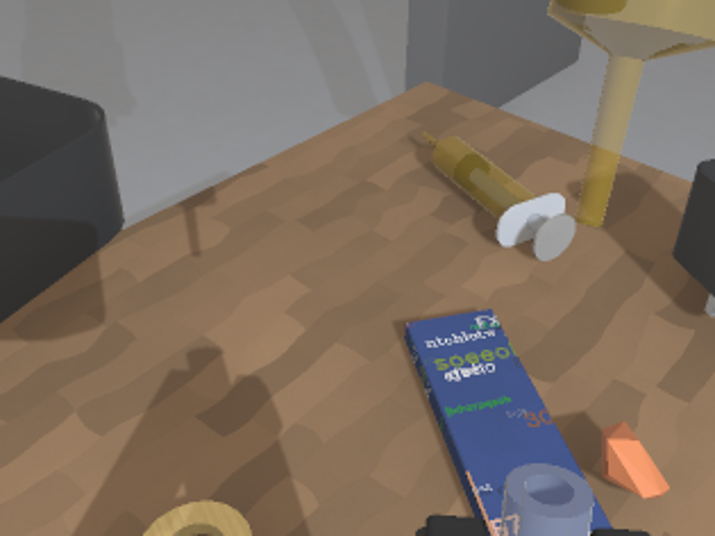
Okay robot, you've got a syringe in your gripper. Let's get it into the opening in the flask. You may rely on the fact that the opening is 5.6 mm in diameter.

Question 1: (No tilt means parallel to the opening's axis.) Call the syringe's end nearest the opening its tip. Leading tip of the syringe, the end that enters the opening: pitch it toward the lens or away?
Away
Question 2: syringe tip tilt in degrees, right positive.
-6
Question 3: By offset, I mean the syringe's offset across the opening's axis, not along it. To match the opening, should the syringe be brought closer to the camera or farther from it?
Closer
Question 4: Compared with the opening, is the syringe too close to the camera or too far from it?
Too far
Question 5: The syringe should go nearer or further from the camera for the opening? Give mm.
Nearer, 8.3 mm.
